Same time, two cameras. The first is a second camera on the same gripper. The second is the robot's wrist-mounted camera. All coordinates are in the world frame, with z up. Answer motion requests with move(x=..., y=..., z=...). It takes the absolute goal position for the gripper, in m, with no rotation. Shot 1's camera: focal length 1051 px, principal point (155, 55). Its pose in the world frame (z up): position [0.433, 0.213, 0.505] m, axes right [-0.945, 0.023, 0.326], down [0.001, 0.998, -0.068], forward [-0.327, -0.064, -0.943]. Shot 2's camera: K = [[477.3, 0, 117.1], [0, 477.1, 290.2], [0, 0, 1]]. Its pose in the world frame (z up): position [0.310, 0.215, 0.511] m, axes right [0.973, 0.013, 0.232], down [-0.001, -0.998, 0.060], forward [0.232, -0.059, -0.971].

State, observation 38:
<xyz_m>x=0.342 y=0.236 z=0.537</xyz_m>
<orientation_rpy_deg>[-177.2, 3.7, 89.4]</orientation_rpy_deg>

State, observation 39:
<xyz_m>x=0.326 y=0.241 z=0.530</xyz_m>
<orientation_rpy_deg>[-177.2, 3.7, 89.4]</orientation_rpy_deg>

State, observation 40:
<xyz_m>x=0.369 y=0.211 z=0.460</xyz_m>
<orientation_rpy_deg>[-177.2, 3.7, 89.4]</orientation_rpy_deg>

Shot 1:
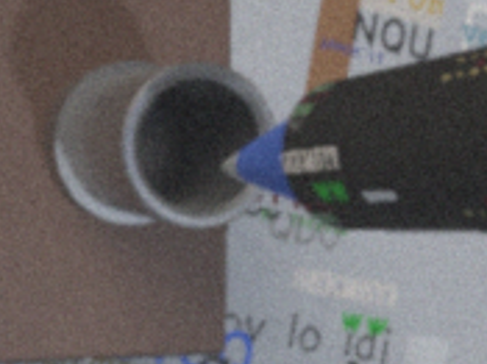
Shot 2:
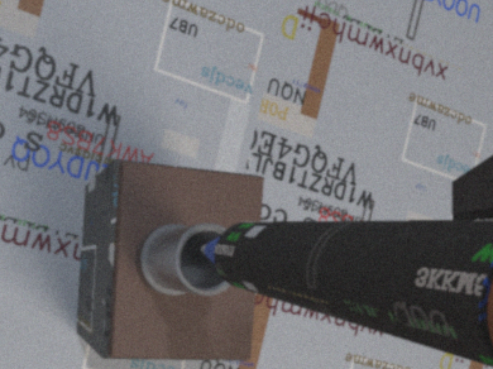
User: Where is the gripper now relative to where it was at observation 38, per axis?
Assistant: x=0.027 y=-0.025 z=-0.077

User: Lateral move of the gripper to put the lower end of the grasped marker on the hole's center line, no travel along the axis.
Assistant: move(x=0.372, y=0.208, z=0.460)
